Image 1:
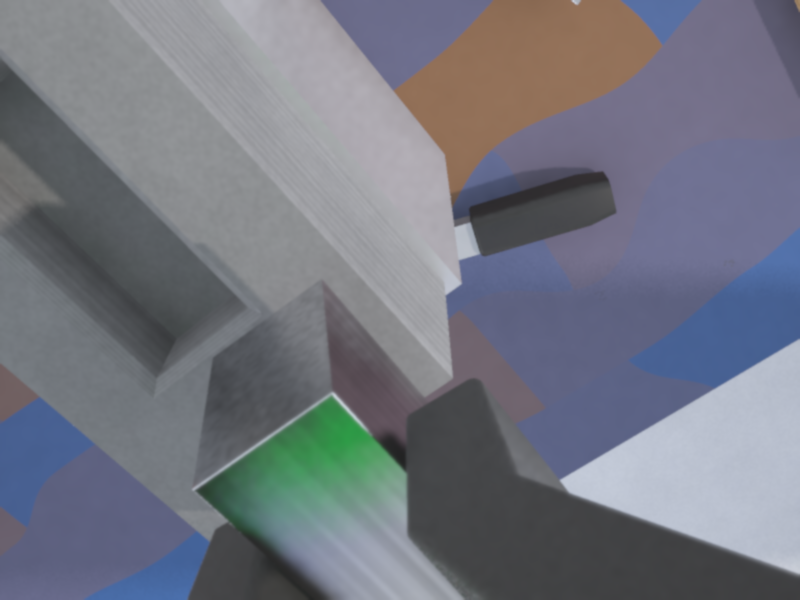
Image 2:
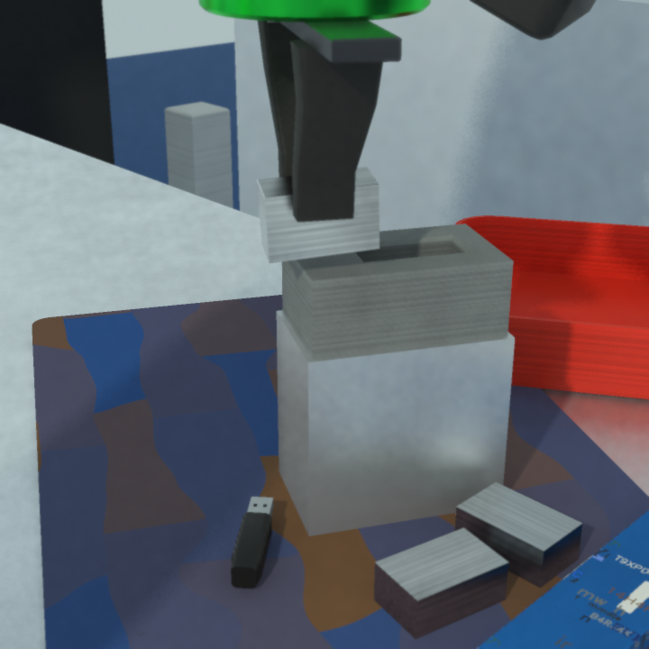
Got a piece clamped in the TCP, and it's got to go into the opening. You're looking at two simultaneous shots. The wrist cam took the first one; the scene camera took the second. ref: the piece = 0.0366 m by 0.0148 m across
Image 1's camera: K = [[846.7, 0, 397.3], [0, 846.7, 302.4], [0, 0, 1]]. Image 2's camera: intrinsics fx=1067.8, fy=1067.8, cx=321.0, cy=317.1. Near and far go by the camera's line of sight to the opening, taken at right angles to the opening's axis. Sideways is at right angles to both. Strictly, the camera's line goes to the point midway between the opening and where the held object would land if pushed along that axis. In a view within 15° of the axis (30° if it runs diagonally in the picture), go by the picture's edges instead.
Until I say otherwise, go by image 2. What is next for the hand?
Swing the piece's back end 7° away from the camera, pivoting on its leading end. Turn it 3° counterclockwise, as seen from its back end. Move the piece 30.5 mm right and 23.5 mm away from the camera. Then slide it straight in.
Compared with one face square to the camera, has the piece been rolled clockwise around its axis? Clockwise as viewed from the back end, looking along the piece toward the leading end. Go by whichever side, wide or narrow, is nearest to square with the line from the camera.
no
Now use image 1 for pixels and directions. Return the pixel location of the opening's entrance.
(81, 237)
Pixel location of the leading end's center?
(368, 428)
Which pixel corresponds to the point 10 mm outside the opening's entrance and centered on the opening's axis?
(48, 274)
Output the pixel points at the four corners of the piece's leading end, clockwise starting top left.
(212, 356), (321, 278), (505, 490), (407, 553)
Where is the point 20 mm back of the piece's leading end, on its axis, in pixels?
(387, 547)
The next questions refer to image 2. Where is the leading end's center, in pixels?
(320, 246)
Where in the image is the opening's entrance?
(409, 248)
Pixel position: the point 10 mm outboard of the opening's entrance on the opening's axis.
(410, 221)
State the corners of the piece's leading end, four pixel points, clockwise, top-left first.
(261, 243), (368, 229), (379, 248), (269, 263)
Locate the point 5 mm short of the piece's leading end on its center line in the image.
(319, 232)
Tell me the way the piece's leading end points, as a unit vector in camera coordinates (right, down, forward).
[0.04, 0.86, 0.50]
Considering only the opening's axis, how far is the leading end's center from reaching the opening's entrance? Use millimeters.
8.4 mm
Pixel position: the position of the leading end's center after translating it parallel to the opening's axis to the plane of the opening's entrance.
(320, 270)
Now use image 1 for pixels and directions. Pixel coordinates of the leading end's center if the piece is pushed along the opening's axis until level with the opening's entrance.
(371, 389)
